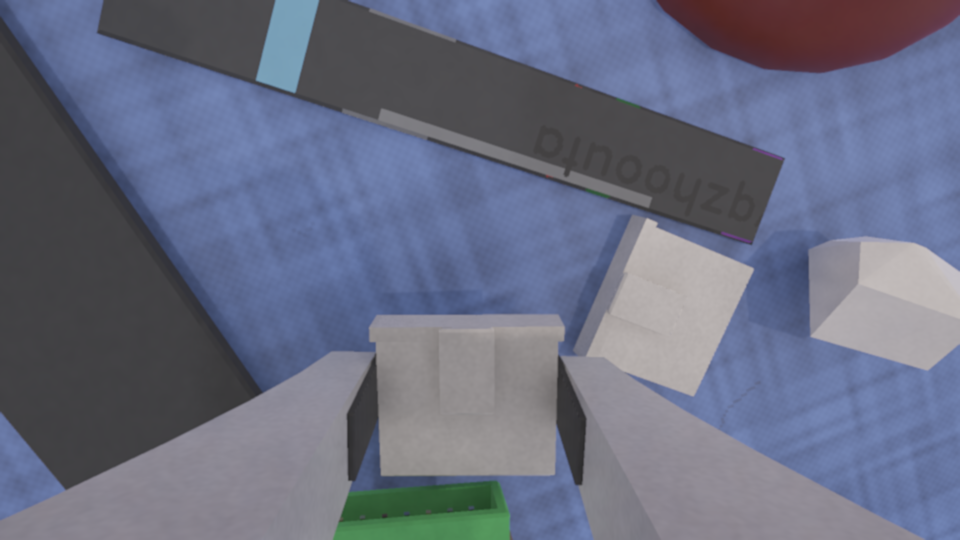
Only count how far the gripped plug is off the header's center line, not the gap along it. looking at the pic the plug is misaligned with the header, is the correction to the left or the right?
to the left
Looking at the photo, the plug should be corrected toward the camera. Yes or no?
Yes
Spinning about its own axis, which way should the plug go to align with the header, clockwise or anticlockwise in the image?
It should go anticlockwise.
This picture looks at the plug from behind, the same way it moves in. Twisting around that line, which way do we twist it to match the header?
Counterclockwise.
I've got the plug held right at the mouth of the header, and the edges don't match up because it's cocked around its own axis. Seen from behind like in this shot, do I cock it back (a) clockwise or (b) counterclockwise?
b
